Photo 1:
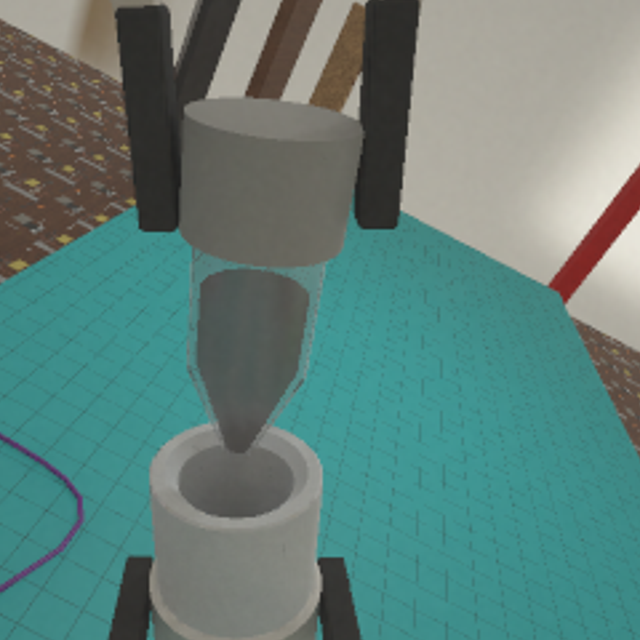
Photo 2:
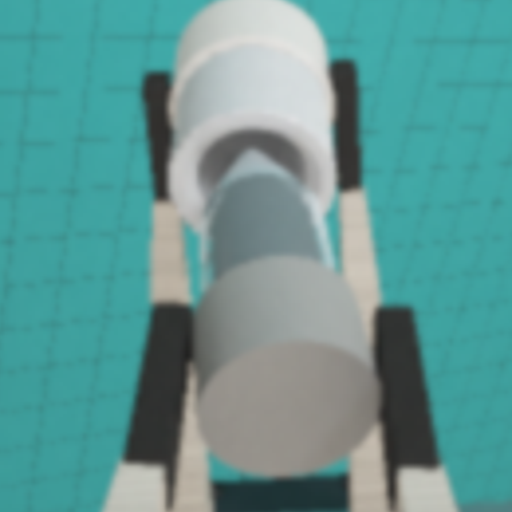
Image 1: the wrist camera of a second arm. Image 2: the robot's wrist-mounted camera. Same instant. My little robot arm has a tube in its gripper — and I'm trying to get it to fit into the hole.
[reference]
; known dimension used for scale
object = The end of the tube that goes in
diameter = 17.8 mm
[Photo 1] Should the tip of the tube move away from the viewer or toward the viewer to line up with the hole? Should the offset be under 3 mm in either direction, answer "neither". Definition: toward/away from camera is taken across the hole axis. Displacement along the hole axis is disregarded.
toward

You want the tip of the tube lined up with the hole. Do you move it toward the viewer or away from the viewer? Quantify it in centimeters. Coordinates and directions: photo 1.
0.4 cm toward

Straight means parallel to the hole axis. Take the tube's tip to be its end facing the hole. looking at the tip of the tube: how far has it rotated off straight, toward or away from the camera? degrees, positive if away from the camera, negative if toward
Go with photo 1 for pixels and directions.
+1.9°

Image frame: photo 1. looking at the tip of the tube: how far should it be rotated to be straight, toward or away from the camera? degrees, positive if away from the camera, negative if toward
-1.9°

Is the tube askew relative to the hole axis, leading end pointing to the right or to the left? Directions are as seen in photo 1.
left

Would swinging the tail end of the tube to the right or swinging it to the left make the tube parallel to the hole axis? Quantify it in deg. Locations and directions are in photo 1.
4.7° left
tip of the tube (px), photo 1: (237, 449)
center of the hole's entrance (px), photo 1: (236, 468)
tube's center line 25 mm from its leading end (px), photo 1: (252, 311)
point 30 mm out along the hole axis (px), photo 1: (237, 289)
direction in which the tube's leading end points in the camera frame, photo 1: [-0.09, 0.82, 0.57]
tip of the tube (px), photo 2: (251, 161)
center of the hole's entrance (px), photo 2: (252, 183)
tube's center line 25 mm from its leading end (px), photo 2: (267, 264)
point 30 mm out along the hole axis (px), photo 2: (253, 308)
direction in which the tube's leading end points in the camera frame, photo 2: [-0.11, -0.45, 0.89]
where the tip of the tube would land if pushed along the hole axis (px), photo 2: (251, 160)
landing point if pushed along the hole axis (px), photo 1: (237, 451)

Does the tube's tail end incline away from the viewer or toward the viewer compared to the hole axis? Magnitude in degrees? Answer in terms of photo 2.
1.6° away

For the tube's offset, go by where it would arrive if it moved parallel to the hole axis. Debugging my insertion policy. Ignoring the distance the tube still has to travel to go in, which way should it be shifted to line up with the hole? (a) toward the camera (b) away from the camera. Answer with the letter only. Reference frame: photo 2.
b

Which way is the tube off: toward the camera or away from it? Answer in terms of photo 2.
Toward the camera, 4 mm.
